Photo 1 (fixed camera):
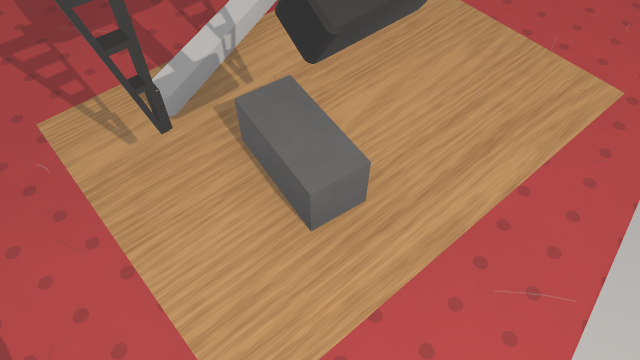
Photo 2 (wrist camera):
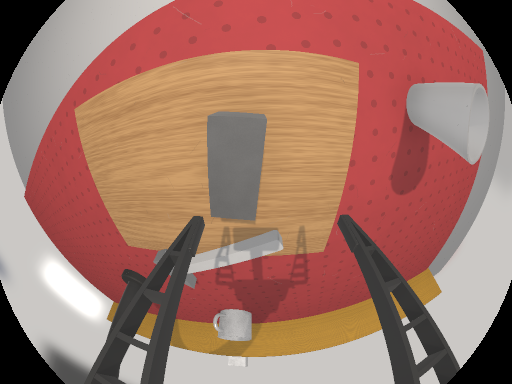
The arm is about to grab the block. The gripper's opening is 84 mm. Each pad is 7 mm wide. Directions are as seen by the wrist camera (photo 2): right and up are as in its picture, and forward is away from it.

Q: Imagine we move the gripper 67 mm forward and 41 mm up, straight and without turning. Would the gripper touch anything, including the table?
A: Yes

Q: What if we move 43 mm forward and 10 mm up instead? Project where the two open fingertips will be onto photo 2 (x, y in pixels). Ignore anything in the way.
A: [219, 200] and [315, 199]

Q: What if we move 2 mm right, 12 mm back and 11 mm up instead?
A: [199, 204] and [350, 202]

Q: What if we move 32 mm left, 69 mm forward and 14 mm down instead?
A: [195, 221] and [276, 222]

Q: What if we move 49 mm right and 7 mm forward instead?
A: [282, 219] and [384, 213]

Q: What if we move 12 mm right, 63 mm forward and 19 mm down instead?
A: [235, 229] and [319, 227]

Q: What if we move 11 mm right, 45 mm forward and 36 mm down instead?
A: [232, 251] and [323, 249]

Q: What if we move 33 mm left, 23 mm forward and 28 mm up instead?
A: [174, 178] and [283, 177]
